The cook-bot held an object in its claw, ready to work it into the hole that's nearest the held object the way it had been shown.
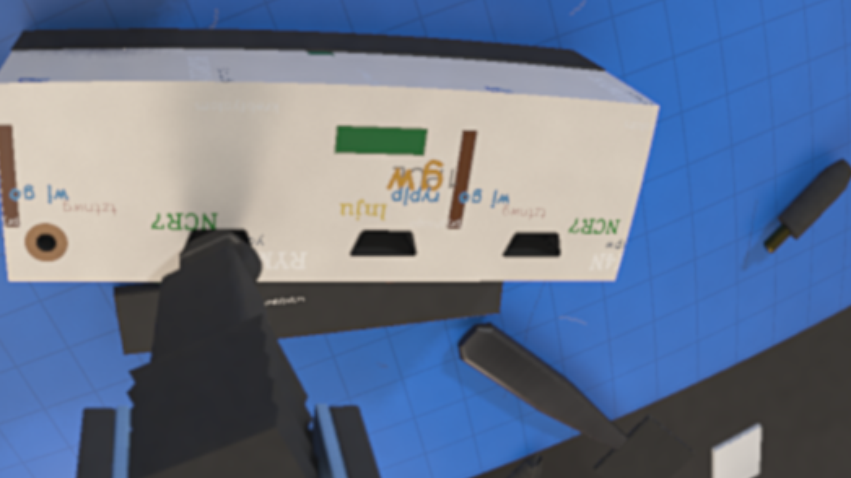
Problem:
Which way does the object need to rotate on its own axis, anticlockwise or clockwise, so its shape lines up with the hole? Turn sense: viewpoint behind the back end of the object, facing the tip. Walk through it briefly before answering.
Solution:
Across its tip, its midline runs from (187, 253) to (231, 233)
Matched to the hole, that would run from (185, 243) to (233, 243)
So it's rolled about 28° anticlockwise
So: clockwise

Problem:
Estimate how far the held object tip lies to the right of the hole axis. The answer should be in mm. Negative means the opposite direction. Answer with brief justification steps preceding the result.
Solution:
Tip at (209, 243), hole at (218, 242)
Gap along the axis ≈ 0.3 mm
Pushed straight in, it lands at (209, 242)
Its miss has a component of 9.2 px to the left
Scale that way ≈ 4.61 px/mm
Offset = 9.2 / 4.61 = 2.0 mm
So: -2.0

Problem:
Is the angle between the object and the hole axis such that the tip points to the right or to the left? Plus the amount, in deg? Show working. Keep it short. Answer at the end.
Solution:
Tip at (209, 243)
50 mm back along its center line: (219, 384)
If it were straight, that would be at (226, 384)
The difference has a component of 6.9 px to the left
At about 6.08 px/mm, that's 6.9 / 6.08 = 1.1 mm
Its back end leans asin(1.1 / 50) = 1° that way, so its tip points to the right
So: 1° right
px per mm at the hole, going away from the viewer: 4.1
